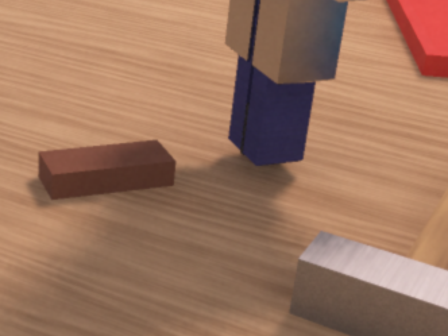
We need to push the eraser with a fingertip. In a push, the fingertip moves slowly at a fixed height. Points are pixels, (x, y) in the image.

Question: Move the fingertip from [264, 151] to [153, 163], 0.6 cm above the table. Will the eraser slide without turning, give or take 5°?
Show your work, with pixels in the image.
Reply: In the image, it goes mostly left.
The center of mass is at [106, 168].
The push's line passes through the center of mass.
Pushing left, through the center of mass, slides it with almost no turn.
Answer: Yes
